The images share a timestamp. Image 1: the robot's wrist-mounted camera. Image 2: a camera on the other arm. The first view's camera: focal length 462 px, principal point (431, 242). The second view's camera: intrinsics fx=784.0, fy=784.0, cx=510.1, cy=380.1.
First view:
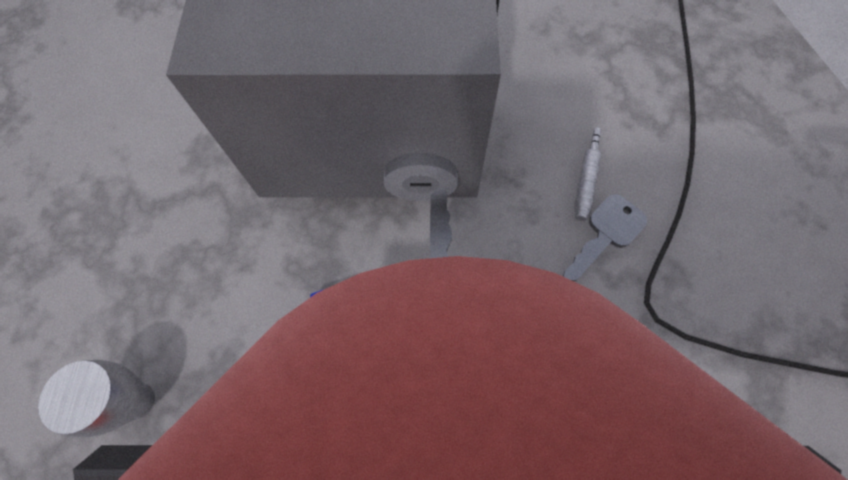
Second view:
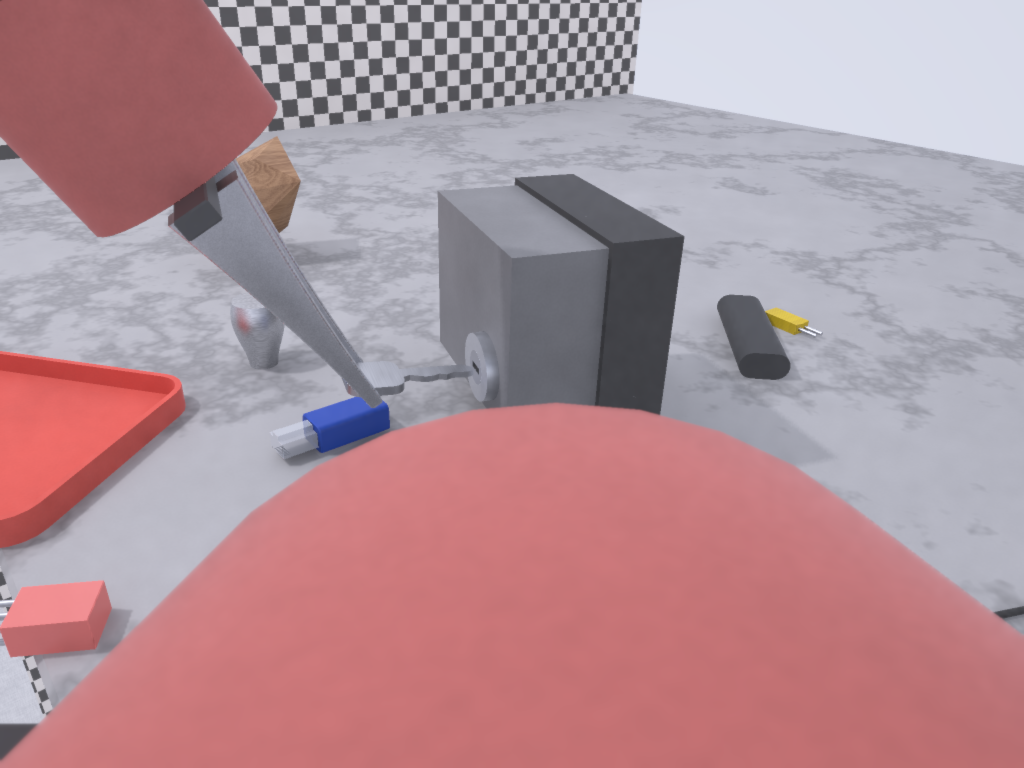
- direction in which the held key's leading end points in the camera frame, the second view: [0.93, -0.08, 0.36]
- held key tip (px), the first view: (440, 189)

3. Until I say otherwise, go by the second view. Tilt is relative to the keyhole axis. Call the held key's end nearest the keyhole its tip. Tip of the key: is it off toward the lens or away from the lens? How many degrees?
Away from the lens, 2°

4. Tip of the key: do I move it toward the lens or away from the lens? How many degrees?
Toward the lens, 2°
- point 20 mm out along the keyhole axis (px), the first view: (420, 235)
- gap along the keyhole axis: 3.5 mm
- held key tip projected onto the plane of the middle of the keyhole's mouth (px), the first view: (440, 180)
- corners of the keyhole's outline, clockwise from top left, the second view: (472, 360), (478, 368), (478, 374), (472, 365)
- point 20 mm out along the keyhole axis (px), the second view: (424, 374)
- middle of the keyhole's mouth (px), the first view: (420, 184)
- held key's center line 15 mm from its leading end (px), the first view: (441, 227)
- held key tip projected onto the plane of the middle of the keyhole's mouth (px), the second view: (481, 369)

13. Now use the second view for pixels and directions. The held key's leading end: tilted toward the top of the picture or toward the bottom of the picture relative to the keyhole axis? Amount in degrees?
4° down

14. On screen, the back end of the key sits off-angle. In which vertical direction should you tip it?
Down
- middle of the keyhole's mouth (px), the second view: (475, 367)
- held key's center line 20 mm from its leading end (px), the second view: (420, 375)
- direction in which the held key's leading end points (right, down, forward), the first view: [0.00, -0.90, 0.44]
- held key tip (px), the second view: (472, 371)

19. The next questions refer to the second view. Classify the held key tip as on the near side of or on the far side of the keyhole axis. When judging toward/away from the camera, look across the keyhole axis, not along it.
near side

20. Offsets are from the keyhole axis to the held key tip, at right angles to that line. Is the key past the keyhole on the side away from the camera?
No

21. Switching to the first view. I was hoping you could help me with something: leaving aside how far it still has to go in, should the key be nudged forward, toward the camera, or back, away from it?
back

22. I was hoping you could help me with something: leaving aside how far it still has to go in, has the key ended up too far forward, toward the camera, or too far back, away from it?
forward
